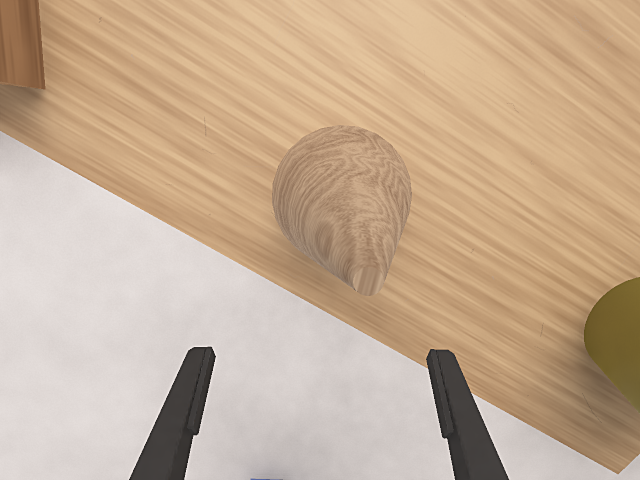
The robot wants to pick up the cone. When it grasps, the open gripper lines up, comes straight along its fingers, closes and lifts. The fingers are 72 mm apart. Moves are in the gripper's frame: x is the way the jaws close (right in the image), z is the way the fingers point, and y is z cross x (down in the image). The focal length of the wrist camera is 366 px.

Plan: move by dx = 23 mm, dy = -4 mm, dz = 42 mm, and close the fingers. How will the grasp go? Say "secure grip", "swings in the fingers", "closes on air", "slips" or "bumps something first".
slips

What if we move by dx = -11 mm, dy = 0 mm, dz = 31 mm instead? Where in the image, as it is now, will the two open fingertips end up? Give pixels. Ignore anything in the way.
(204, 277) and (385, 279)

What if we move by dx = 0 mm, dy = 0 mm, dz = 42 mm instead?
(235, 258) and (408, 260)
